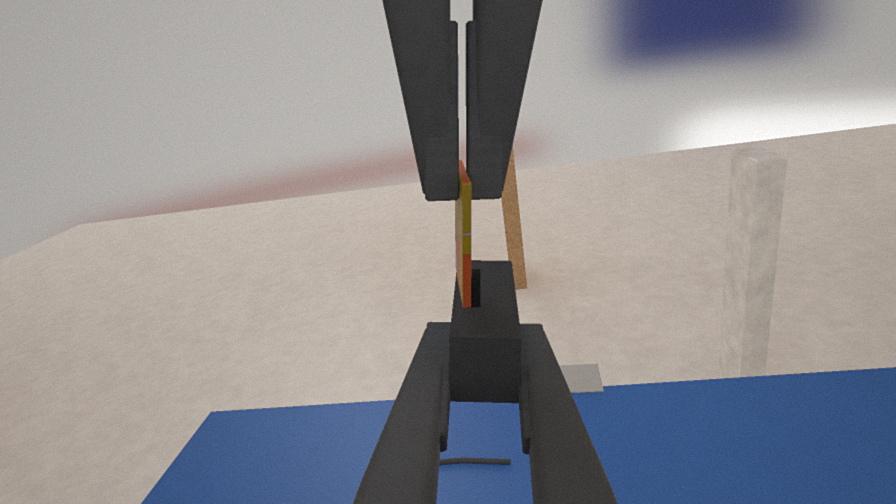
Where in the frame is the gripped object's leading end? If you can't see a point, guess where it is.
[462, 286]
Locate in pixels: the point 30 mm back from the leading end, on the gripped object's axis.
[462, 178]
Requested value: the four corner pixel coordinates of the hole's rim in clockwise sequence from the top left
[471, 268], [480, 269], [480, 307], [469, 307]
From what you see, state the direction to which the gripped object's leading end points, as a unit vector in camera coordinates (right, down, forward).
[0.01, 0.92, 0.39]
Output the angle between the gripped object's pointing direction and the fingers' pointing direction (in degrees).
0 deg
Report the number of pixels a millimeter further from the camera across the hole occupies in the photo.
1.5
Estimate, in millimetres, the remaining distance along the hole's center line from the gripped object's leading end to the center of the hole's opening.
6 mm
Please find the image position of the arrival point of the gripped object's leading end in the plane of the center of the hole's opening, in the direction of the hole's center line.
[462, 305]
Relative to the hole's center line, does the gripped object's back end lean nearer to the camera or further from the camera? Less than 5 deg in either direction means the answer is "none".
none
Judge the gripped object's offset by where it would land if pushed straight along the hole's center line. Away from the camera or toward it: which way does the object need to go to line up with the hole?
away
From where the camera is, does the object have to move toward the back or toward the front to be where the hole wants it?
back
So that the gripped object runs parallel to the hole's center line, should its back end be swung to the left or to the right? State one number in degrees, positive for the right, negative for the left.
0
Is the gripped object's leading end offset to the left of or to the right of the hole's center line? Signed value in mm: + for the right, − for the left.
-4
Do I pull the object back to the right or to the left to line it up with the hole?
right
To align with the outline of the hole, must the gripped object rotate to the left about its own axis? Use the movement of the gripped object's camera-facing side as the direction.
Yes
